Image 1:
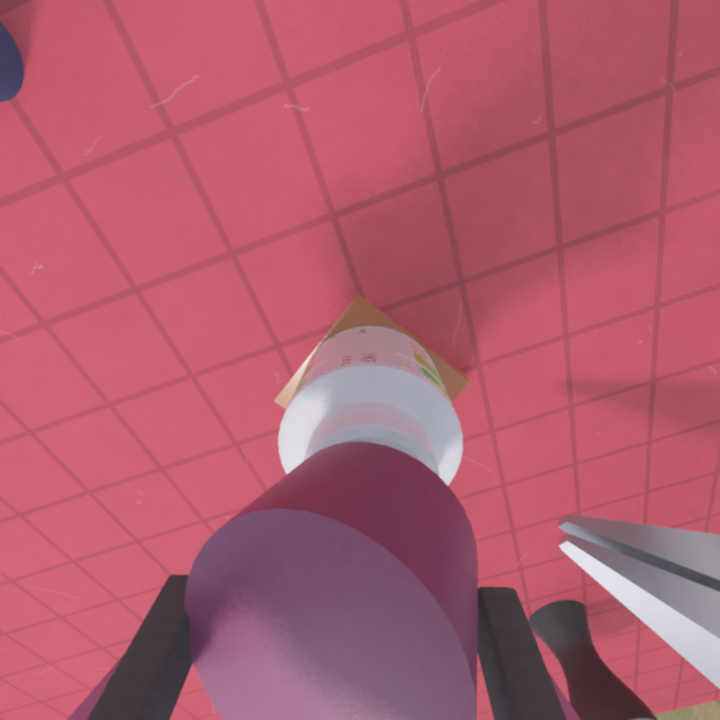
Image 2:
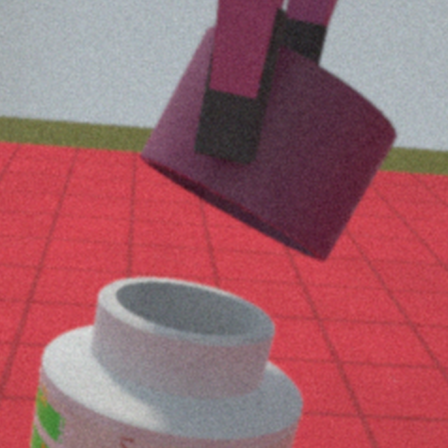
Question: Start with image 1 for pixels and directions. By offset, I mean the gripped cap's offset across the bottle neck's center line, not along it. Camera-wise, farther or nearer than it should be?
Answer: Nearer

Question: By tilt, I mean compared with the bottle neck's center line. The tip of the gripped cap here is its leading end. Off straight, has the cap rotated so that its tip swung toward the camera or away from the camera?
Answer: Away from the camera

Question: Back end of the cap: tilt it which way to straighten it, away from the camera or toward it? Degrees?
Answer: Away from the camera, 15°

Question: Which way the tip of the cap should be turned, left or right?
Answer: It should be turned to the left.
